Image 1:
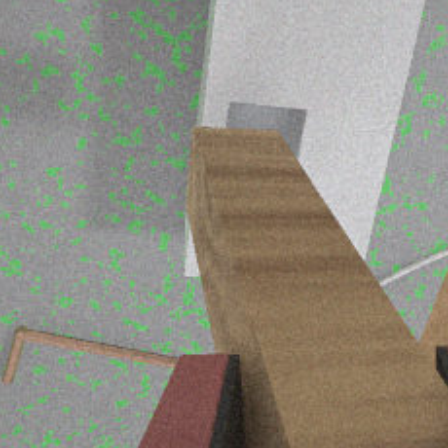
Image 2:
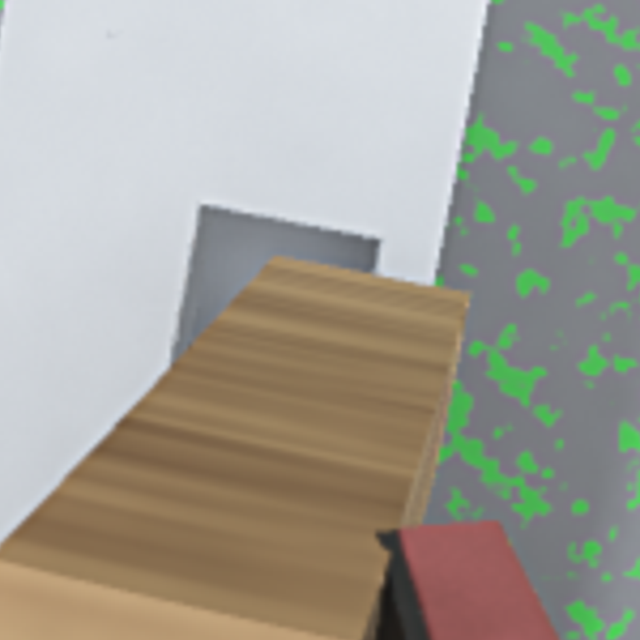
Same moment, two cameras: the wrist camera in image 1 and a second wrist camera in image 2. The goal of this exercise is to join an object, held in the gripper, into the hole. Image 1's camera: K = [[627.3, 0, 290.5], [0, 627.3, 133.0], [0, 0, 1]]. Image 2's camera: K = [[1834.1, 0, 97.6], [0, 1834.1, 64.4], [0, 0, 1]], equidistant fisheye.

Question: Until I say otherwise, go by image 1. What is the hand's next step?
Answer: Tilt the object's rear end 6° to the left, pivoting on its leading end. Shift the object 12 mm to the right and 5 mm further from the camera. Then slide it straight in.

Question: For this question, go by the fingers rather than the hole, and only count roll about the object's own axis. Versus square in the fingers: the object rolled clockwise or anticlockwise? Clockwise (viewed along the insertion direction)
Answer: clockwise
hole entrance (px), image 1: [262, 142]
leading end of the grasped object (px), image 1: [231, 168]
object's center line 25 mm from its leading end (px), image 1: [246, 204]
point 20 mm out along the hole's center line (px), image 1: [269, 166]
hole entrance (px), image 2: [274, 312]
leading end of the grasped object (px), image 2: [354, 369]
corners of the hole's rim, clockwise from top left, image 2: [201, 204], [383, 240], [347, 418], [167, 381]
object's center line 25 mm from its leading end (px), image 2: [328, 419]
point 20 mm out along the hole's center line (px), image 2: [264, 340]
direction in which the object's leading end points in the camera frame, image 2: [0.26, -0.07, 0.96]
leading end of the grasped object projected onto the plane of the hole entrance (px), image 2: [359, 332]
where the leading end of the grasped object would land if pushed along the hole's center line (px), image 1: [226, 137]
